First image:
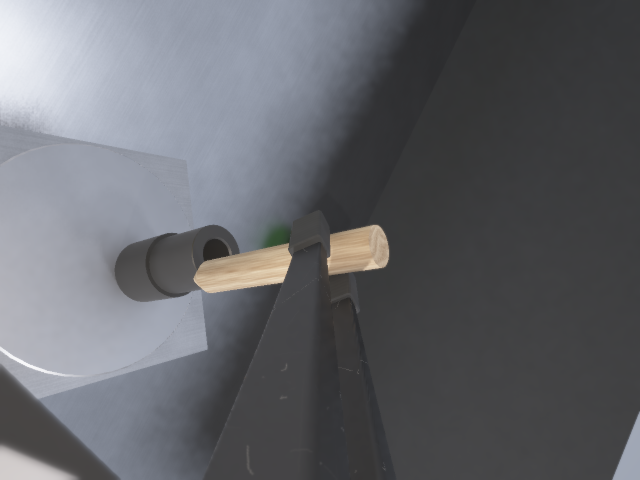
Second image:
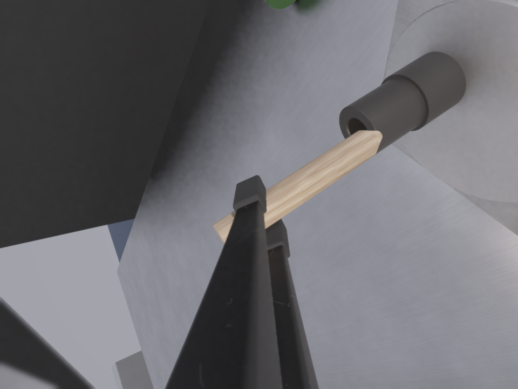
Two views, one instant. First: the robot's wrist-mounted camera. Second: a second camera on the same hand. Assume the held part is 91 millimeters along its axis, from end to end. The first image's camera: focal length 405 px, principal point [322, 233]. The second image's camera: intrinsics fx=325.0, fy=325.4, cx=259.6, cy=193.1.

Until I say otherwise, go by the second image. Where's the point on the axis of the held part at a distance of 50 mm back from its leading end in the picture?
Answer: [297, 188]

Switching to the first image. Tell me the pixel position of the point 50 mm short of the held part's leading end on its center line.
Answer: [283, 263]

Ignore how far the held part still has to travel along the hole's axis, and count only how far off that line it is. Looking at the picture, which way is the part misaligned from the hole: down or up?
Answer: Down

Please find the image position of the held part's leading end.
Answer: [197, 278]

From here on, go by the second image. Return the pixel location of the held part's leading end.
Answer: [378, 134]

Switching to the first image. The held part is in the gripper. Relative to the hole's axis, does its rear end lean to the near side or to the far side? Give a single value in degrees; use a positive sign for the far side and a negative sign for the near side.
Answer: 0

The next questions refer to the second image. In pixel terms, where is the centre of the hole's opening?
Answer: [357, 132]

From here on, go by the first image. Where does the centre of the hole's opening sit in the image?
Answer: [218, 255]

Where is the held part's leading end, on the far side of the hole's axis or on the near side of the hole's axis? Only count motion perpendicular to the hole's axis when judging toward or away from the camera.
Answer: near side

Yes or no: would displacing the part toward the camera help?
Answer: No

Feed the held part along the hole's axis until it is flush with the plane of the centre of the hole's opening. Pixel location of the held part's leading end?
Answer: [195, 279]

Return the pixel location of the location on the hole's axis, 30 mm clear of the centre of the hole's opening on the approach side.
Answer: [263, 245]

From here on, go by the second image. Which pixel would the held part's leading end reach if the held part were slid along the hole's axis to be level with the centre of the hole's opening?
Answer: [380, 133]

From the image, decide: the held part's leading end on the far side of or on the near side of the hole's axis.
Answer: near side

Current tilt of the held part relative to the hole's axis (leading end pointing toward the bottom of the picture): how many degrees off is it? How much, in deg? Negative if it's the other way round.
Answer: 0
